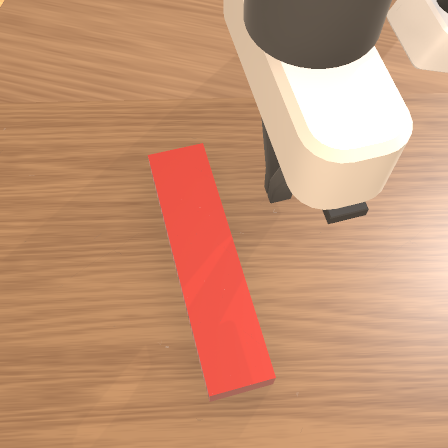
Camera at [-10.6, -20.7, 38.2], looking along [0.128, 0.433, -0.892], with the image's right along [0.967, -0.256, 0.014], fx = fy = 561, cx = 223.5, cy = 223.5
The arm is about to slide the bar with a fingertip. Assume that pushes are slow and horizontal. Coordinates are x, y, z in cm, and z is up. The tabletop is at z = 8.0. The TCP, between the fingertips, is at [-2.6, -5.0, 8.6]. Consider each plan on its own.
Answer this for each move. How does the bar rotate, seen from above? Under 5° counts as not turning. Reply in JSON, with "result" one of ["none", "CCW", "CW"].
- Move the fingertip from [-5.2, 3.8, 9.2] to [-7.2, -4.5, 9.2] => {"result": "none"}
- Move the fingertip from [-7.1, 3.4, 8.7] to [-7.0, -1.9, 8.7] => {"result": "none"}
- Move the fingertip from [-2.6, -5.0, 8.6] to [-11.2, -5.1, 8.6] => {"result": "CCW"}
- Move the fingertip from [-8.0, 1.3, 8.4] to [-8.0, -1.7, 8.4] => {"result": "none"}
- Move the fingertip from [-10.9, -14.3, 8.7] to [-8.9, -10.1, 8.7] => {"result": "CCW"}
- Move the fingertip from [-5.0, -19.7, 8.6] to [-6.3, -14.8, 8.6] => {"result": "none"}
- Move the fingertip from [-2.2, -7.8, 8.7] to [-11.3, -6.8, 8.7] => {"result": "CCW"}
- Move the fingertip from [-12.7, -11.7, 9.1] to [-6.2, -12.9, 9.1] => {"result": "CCW"}
